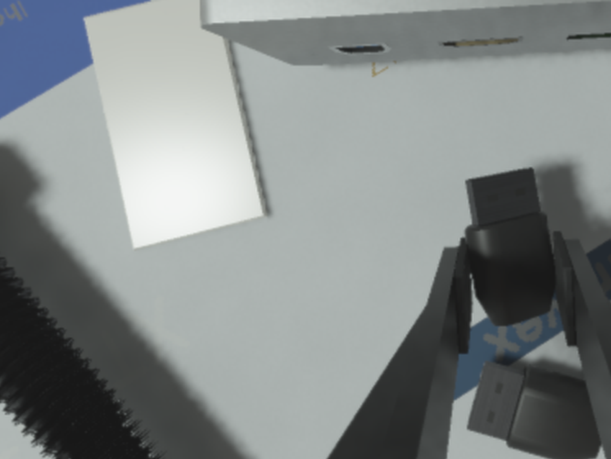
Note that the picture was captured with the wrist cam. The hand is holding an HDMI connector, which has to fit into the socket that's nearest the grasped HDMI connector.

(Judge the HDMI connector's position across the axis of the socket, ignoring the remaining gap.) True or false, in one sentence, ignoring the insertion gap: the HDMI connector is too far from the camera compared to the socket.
True, it is too far from the camera.

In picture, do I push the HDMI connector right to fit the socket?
No

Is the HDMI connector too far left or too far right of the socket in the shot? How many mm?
Right, 2 mm

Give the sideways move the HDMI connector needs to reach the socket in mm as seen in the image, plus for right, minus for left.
-2 mm

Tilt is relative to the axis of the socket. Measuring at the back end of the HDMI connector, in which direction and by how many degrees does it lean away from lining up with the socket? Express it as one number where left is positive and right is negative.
-6°

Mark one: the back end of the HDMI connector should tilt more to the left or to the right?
left

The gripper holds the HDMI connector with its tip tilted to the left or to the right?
The tip is tilted to the left.
